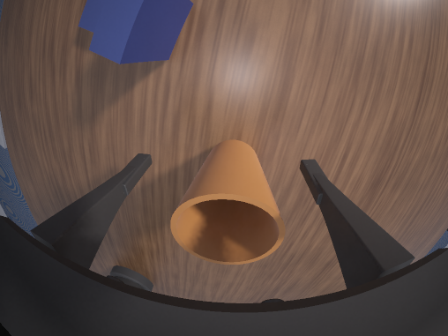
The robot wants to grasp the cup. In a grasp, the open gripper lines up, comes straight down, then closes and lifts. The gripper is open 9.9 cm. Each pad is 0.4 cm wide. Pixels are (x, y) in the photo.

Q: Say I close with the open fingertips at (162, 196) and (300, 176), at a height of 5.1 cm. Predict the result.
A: It's held firmly, and lifts cleanly.
